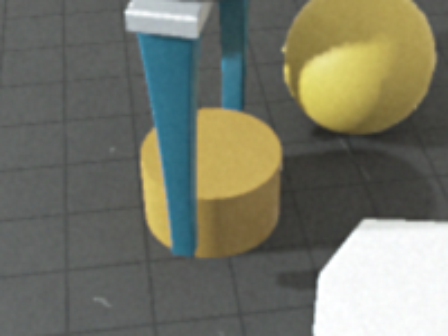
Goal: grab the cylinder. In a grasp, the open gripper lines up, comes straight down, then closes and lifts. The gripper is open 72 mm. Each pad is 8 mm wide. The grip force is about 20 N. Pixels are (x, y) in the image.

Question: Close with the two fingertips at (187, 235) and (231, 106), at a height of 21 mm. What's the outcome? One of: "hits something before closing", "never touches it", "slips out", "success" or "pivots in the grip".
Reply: success
